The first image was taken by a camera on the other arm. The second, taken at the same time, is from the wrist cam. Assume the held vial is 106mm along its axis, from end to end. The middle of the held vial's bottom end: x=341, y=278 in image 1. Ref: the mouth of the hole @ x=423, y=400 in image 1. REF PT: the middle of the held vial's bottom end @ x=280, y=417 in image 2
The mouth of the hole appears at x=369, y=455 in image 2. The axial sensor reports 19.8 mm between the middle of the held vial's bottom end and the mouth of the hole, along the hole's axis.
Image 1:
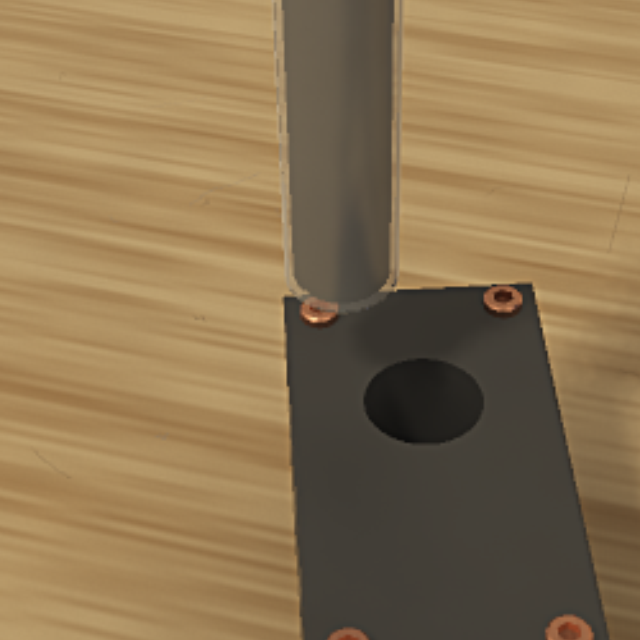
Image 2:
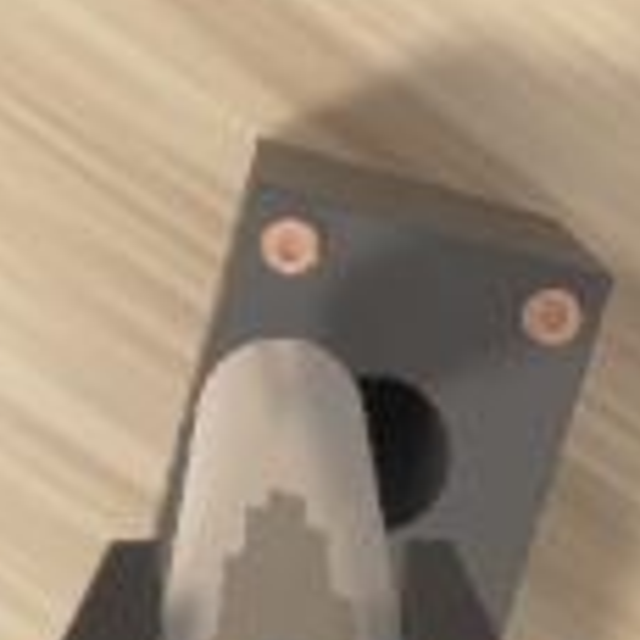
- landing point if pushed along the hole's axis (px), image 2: x=280, y=376
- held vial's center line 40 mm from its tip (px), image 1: x=338, y=37
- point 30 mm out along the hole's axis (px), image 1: x=428, y=245
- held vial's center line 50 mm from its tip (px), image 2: x=280, y=562
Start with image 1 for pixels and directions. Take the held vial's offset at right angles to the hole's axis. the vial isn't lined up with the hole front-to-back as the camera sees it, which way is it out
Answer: back, away from the camera
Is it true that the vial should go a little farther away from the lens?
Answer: No
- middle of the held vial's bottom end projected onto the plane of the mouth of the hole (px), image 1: x=343, y=377
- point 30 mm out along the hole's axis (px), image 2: x=382, y=530
